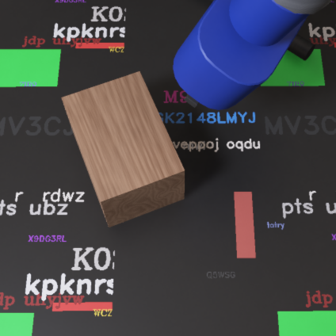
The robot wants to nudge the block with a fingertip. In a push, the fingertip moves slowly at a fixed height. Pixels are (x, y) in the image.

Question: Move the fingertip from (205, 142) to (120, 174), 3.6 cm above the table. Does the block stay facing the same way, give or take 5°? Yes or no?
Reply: No

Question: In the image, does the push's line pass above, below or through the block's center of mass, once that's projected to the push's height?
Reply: Below it

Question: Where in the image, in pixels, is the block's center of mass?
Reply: (124, 149)
